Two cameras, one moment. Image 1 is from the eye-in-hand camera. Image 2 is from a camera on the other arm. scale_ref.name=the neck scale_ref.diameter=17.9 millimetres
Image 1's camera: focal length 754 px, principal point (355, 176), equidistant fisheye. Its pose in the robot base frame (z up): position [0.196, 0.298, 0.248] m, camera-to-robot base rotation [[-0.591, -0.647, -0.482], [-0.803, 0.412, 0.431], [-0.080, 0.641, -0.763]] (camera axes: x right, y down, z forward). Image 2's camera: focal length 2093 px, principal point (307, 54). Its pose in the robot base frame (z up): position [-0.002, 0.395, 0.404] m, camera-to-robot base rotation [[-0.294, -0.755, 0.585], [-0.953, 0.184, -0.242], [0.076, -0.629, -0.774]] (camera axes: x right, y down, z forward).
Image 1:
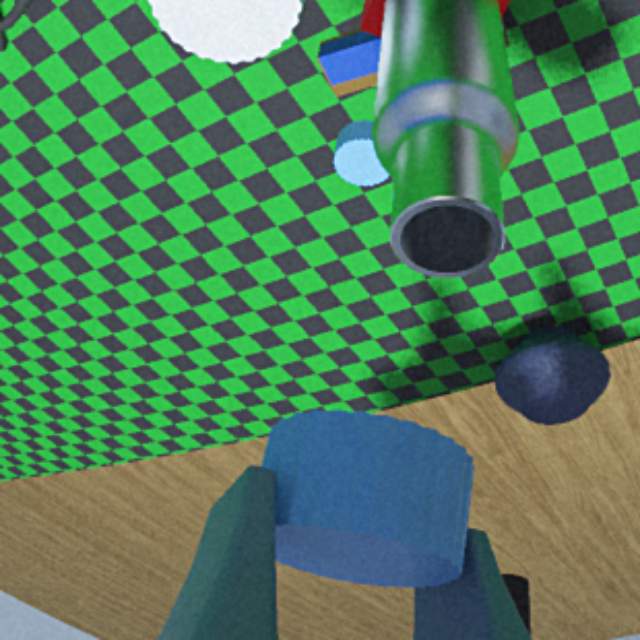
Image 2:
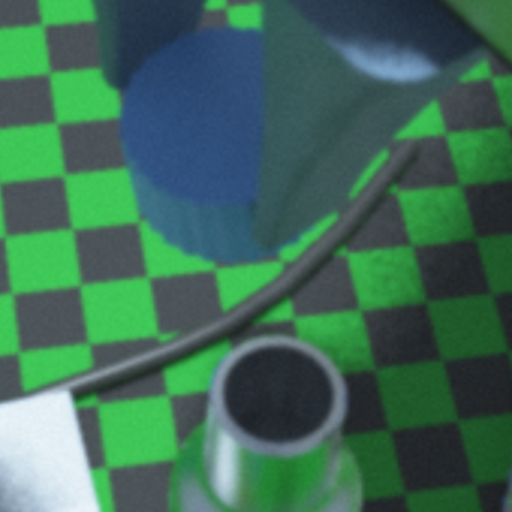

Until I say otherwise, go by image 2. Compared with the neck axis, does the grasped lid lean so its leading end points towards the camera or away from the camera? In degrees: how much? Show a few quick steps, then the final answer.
If it were straight, the grasped lid would be seen about 36° from end-on
It's seen about 32° from end-on
Its rear end leans 36 - 32 = 4° towards the camera, so its leading end points away from the camera
=> 4° away
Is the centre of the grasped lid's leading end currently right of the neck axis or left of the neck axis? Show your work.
Leading end at (235, 173), neck at (278, 393)
Gap along the axis ≈ 39.8 mm
Pushed straight on, it lands at (220, 350)
Its miss has a component of 62.0 px left
Scale that way ≈ 7.65 px/mm
Offset = 62.0 / 7.65 = 8.1 mm
=> left
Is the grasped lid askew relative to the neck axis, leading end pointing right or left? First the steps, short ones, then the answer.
Leading end at (235, 173)
10 mm back along its center line: (227, 127)
If it were straight, that would be at (239, 121)
The difference has a component of 11.0 px left
At about 8.85 px/mm, that's 11.0 / 8.85 = 1.2 mm
Its rear end leans asin(1.2 / 10) = 7° that way, so its leading end points right
=> right
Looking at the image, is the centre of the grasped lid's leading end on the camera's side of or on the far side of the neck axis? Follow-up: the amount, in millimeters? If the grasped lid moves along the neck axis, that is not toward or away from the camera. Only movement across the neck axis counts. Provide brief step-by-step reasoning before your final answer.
Image 2: leading end at (235, 173), neck at (278, 393)
Image 1: leading end at (371, 455), neck at (447, 240)
Let g be the gap along the axis, d the offset away from image 2's camera, and s the offset to the right in image 2
s ≈ -8.1 mm
In image 2 it looks 24.5 mm out along the axis: 0.5 g + 0.86 d + 0.03 s = 24.5
In image 1 it looks 25.1 mm out along the axis: 0.7 g - 0.7 d - 0.12 s = 25.1
Solving: g = 40.0 mm, d = 5.5 mm
=> 5.5 mm to the far side
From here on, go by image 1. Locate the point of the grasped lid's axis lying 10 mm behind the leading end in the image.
(355, 535)
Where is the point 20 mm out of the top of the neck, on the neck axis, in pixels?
(448, 343)
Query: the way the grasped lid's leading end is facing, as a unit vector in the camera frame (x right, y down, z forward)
[0.18, -0.72, 0.67]
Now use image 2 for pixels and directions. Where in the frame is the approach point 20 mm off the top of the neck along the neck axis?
(288, 311)
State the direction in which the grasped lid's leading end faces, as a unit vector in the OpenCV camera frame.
[0.05, 0.57, 0.82]
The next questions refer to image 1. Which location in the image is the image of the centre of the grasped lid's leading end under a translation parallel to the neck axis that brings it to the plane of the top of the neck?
(388, 222)
